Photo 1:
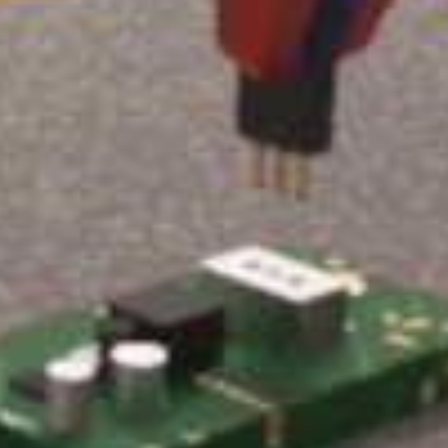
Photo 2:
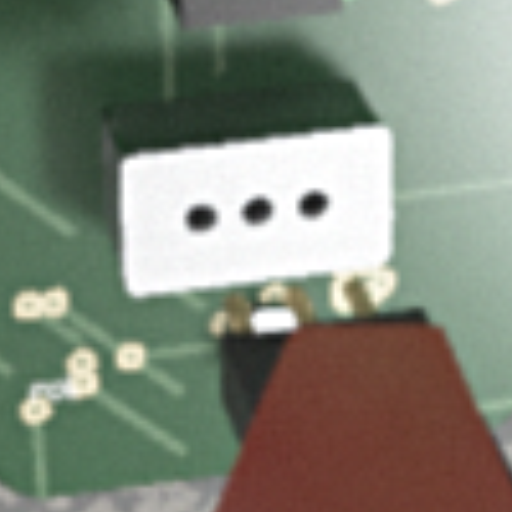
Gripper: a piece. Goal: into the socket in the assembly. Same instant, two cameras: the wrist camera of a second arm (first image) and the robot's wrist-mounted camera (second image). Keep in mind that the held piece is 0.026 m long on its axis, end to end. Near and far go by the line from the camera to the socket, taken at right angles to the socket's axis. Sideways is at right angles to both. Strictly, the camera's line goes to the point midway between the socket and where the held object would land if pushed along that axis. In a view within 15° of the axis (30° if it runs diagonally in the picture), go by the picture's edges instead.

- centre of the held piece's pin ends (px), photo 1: (279, 193)
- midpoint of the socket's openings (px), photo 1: (274, 273)
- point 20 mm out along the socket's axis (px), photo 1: (283, 116)
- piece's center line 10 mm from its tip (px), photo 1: (284, 114)
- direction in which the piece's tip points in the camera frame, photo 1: [0.00, 0.94, 0.34]
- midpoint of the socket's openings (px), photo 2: (257, 212)
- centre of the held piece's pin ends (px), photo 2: (293, 295)
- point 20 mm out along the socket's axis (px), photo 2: (339, 384)
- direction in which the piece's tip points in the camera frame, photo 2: [-0.26, -0.31, 0.91]
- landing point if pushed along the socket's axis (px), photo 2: (254, 211)
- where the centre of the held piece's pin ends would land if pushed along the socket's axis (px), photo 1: (275, 273)
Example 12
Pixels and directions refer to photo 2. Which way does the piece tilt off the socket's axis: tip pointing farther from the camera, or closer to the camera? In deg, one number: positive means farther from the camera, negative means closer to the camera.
-1
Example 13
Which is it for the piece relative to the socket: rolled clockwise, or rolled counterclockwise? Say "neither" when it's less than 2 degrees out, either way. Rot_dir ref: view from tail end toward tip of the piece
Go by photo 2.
neither
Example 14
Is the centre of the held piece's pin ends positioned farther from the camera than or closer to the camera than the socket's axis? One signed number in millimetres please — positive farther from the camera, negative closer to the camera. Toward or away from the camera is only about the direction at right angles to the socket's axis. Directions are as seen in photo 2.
-0.2
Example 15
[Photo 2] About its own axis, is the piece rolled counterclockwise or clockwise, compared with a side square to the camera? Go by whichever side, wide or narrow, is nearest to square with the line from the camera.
clockwise
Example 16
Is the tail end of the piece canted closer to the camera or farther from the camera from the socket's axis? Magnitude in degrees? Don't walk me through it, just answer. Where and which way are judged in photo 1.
farther, 1 degree
